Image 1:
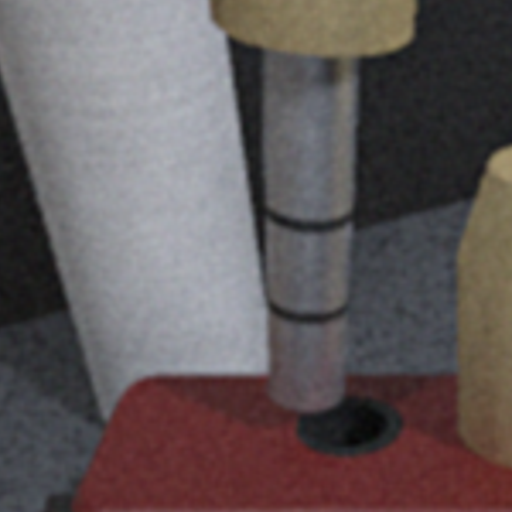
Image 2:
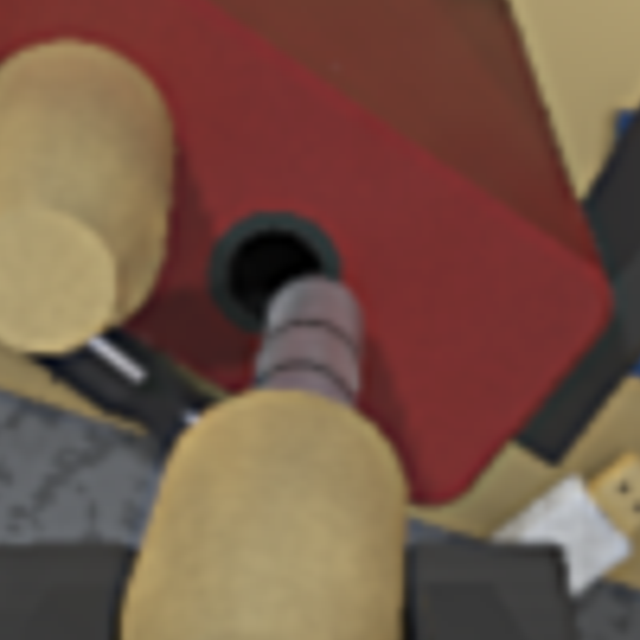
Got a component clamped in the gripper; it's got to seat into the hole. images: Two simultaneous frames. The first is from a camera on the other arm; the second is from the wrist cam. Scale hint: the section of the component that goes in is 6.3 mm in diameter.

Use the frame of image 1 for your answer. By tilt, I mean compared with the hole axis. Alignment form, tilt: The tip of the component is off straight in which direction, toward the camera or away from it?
The tip is off straight by 2° away from the camera.
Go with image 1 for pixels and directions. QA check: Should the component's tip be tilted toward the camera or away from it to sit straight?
The tip should be tilted 2° toward the camera.
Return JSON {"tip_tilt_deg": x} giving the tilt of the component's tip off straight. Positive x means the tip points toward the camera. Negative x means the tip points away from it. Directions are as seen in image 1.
{"tip_tilt_deg": -2}
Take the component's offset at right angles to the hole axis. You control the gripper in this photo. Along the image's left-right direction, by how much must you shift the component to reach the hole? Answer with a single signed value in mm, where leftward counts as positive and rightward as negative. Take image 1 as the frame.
-3 mm
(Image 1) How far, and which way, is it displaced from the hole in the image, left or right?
3 mm left
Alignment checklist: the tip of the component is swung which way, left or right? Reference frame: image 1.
left
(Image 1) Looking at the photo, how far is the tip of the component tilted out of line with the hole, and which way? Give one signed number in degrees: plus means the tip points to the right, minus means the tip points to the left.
-6°
